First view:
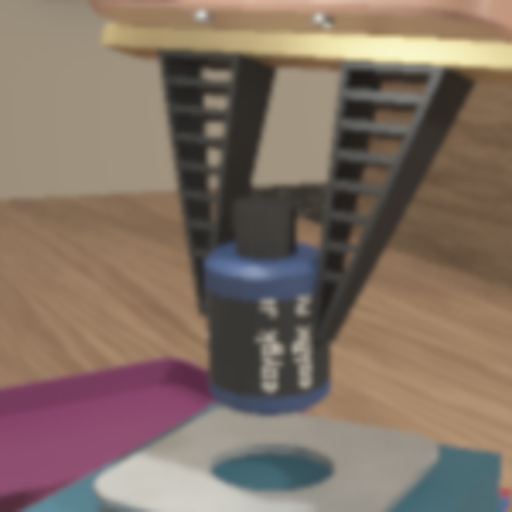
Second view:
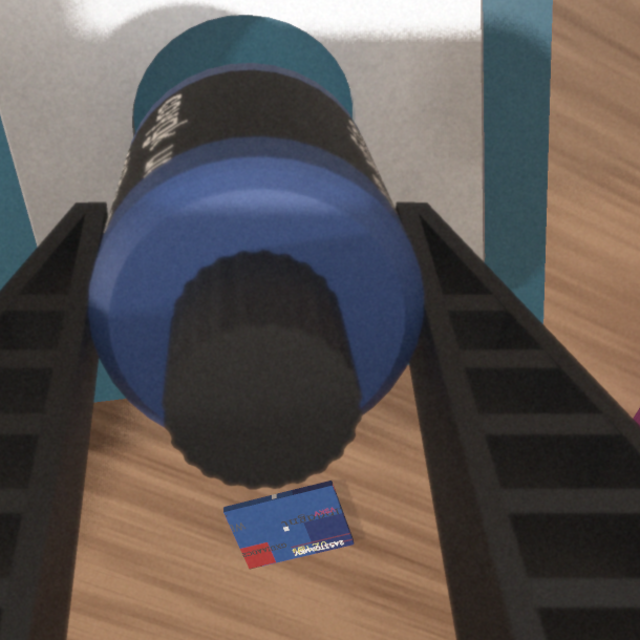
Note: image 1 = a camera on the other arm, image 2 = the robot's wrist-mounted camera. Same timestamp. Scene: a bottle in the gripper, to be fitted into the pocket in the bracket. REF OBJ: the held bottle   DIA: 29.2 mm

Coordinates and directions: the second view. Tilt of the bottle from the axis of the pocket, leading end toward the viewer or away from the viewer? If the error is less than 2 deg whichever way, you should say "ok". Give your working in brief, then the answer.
Leading end at [246, 178]
30 mm back along its center line: [254, 294]
If it were straight, that would be at [254, 310]
The difference has a component of 15.5 px toward the viewer
At about 9.28 px/mm, that's 15.5 / 9.28 = 1.7 mm
Its rear end leans asin(1.7 / 30) = 3° that way, so its leading end points away from the viewer
So: Away
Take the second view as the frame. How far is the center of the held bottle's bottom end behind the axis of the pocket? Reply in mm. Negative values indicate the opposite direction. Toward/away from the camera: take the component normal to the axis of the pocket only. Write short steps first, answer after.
The second view: leading end at [246, 178], pocket at [243, 126]
The first view: leading end at [270, 395], pocket at [271, 466]
Let g be the gap along the axis, d the offset away from the second view's camera, and s the offset to the right in the second view
s ≈ 0.0 mm
In the second view it looks 6.3 mm out along the axis: 0.35 g + 0.94 d = 6.3
In the first view it looks 17.2 mm out along the axis: 0.92 g + 0.33 d + 0.2 s = 17.2
Solving: g = 18.8 mm, d = -0.3 mm
So: -0.3
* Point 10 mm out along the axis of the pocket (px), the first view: [271, 429]
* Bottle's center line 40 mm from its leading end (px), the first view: [266, 235]
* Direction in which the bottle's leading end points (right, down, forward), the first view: [-0.01, 0.99, 0.13]
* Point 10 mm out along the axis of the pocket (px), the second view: [245, 153]
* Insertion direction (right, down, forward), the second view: [0.00, -0.47, 0.88]
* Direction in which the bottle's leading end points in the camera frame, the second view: [0.00, -0.42, 0.91]
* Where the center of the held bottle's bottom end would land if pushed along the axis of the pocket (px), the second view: [243, 123]
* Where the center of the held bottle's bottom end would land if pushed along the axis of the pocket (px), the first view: [270, 467]
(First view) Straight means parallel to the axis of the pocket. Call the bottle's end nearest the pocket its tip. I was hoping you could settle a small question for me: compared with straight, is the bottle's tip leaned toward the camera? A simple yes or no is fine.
No
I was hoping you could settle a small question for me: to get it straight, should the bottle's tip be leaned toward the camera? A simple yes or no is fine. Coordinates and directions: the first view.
Yes
